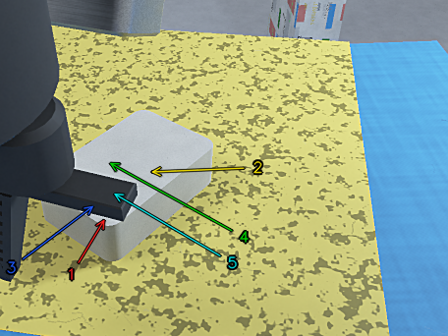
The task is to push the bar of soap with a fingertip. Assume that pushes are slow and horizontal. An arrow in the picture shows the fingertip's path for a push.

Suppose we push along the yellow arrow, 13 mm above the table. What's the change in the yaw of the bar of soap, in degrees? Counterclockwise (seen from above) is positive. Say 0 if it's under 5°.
21
